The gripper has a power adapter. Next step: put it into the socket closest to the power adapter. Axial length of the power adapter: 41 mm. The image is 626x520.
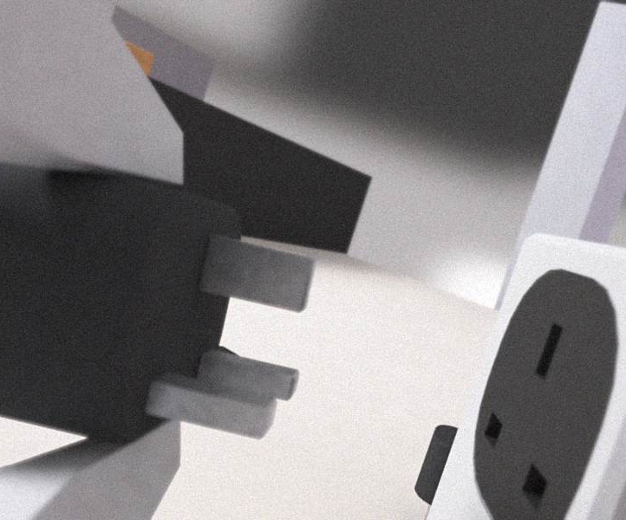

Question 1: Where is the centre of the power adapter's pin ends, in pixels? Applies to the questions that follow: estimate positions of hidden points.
(299, 336)
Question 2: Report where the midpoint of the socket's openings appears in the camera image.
(532, 397)
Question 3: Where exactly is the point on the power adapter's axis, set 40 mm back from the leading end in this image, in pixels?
(32, 275)
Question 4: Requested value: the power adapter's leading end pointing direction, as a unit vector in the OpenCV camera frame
[0.98, 0.22, -0.03]
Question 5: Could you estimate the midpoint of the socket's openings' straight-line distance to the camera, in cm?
10.6 cm
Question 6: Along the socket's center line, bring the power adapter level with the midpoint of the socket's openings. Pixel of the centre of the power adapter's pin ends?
(533, 408)
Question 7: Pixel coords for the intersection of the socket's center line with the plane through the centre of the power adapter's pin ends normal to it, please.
(302, 325)
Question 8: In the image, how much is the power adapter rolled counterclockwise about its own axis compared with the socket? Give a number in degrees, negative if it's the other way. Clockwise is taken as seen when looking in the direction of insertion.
4
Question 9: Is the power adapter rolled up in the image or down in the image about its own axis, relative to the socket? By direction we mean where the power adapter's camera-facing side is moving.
Up
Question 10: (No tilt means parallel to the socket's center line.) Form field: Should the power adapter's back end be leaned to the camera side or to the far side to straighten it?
The back end should be leaned 8° to the camera side.
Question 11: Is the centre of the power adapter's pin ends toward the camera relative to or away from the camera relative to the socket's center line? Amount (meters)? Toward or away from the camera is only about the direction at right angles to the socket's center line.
Toward, 0.001 m
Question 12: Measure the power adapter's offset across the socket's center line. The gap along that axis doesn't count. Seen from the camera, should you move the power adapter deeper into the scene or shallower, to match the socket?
Deeper
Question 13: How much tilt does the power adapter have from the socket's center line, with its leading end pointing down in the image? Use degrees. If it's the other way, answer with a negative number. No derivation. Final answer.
-4
